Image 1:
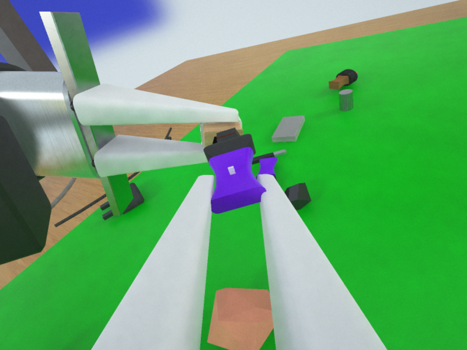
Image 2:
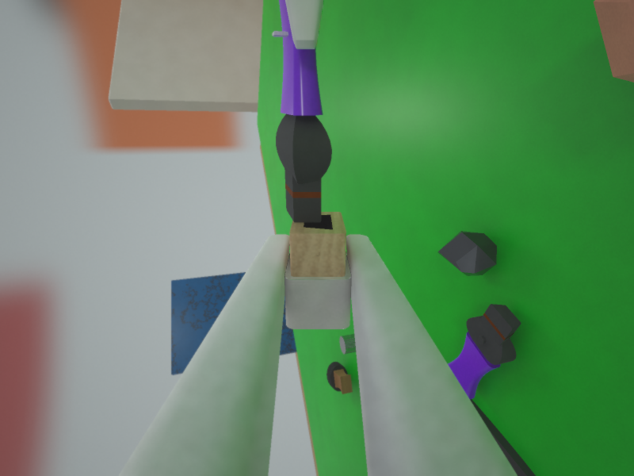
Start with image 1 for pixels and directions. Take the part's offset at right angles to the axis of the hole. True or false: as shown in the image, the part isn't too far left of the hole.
True
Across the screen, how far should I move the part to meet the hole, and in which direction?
3 mm to the left
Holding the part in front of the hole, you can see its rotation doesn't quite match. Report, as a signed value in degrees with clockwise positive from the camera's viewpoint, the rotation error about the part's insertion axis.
-15.7 degrees
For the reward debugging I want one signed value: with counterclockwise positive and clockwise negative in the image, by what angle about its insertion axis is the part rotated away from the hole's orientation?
15.7°
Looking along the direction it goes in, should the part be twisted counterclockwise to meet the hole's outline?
No.
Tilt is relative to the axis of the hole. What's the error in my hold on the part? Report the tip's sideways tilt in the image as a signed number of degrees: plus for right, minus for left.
4.0°
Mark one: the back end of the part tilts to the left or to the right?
left
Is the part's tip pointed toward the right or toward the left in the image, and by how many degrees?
Toward the right, 4.0°
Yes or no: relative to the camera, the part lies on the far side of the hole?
No
